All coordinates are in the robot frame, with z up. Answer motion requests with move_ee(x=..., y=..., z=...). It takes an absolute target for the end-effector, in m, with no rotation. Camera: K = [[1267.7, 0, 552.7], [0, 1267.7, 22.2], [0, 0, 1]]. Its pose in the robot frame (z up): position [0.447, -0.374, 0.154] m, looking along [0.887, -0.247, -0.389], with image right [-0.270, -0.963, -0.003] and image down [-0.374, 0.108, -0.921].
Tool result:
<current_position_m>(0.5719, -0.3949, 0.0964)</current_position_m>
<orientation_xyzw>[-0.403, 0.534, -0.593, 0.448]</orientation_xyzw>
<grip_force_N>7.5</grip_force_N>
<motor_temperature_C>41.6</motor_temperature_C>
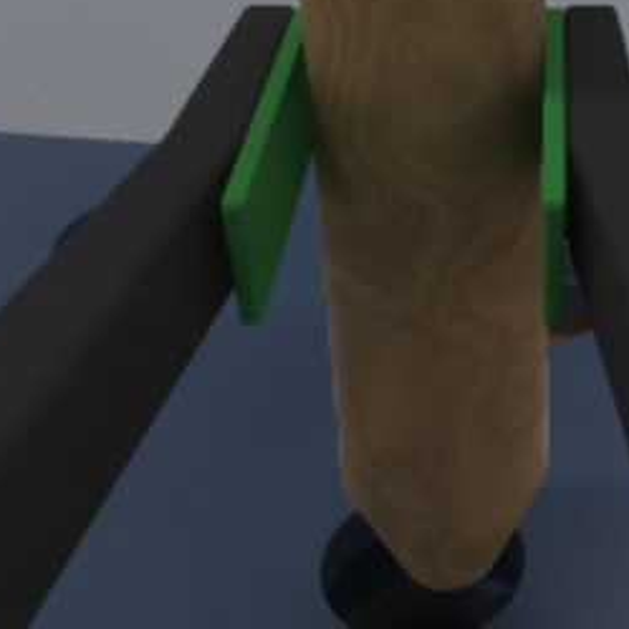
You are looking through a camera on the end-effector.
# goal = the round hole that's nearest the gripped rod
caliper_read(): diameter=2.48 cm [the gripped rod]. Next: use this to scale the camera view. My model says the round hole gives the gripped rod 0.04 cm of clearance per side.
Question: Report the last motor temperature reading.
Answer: 41.6 C
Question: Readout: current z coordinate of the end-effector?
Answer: 0.0964
